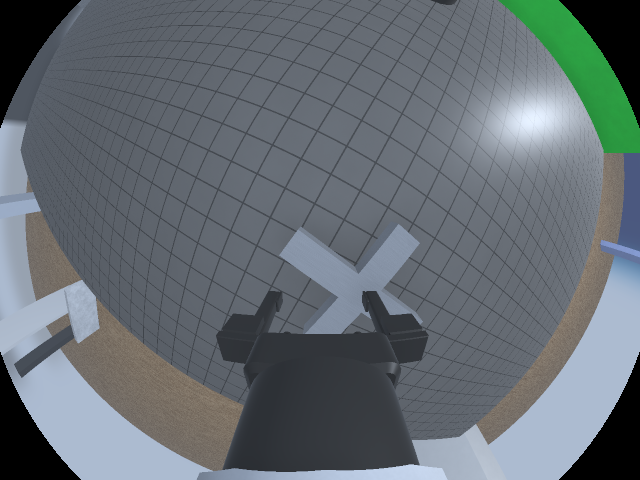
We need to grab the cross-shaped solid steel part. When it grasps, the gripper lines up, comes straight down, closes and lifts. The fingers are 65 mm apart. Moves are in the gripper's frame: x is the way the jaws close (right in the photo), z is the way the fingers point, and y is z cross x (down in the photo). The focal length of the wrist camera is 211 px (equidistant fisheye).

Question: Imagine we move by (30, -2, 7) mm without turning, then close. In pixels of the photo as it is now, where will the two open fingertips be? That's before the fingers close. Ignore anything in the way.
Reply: (319, 291) and (394, 289)

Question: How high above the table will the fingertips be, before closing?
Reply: 13 mm

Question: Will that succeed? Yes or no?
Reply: Yes
